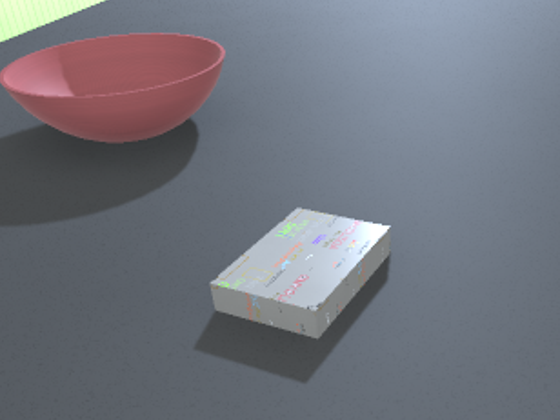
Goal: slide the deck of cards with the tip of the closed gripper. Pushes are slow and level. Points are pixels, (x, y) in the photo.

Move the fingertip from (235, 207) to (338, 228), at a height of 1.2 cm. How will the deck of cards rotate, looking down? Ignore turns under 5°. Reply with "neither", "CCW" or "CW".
CW
